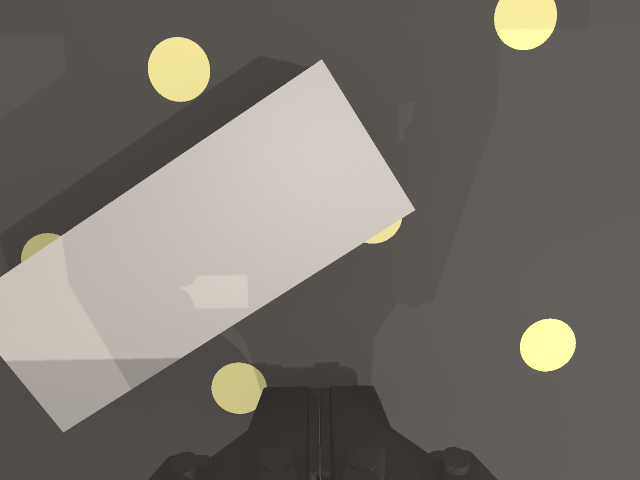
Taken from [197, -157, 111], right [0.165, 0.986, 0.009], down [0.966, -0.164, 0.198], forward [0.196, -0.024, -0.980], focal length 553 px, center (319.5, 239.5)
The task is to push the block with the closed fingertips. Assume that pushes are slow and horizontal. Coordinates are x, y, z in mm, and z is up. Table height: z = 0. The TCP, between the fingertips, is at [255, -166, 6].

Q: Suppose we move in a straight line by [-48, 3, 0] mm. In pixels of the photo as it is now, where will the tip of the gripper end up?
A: [292, 184]

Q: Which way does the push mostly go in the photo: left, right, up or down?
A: up

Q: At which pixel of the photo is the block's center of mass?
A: [194, 247]

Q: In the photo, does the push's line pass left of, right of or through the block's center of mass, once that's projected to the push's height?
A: Right of it

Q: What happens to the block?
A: It slides, and turns counterclockwise by about 20° (seen from above).

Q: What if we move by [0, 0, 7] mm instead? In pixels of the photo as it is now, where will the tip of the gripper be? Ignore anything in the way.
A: [319, 435]

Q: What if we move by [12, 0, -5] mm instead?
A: [328, 452]
